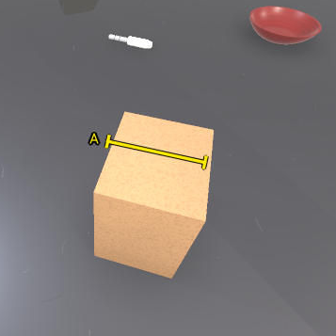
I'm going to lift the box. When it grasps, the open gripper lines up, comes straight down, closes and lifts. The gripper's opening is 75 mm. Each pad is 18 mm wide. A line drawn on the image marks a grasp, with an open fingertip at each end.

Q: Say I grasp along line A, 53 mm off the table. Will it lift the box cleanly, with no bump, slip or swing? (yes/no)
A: yes
